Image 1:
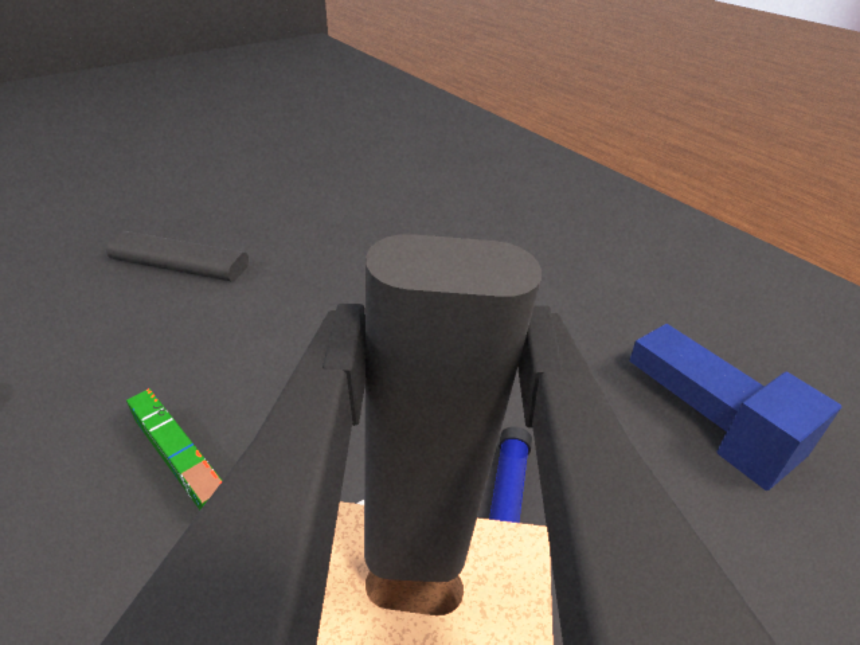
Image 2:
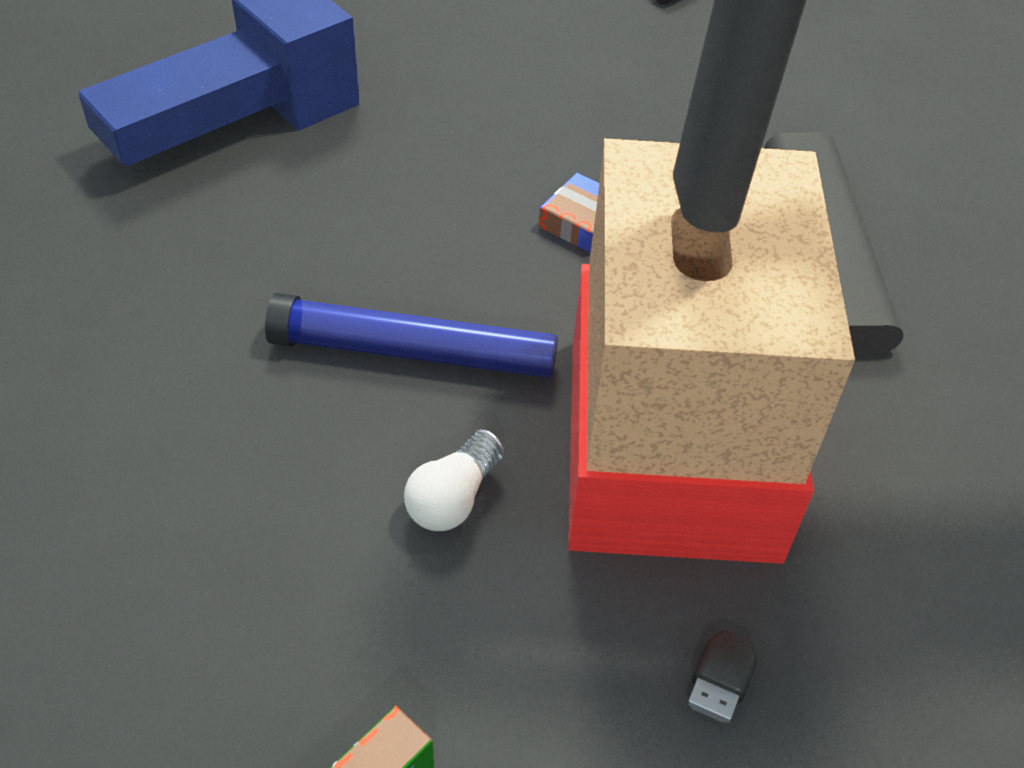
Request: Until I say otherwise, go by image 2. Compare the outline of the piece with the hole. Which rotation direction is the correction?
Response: Clockwise
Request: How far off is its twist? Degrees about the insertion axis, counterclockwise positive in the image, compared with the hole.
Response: +6
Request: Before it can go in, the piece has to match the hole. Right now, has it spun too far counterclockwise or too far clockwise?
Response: counterclockwise
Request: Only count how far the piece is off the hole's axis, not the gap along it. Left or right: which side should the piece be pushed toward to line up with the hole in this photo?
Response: right
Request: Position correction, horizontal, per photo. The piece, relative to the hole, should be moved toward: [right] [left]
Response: Right
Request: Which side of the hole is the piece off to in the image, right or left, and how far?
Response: Left, 1.7 mm
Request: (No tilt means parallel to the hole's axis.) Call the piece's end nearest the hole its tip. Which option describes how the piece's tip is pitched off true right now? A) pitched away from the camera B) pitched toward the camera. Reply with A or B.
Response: B
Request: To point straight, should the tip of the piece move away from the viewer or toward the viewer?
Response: away
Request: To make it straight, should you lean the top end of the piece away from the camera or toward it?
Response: toward
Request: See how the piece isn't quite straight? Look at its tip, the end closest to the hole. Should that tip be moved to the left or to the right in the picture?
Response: Right
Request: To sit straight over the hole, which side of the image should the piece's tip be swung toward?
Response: Right
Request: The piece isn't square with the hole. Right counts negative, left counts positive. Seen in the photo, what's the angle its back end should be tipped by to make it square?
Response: 2°
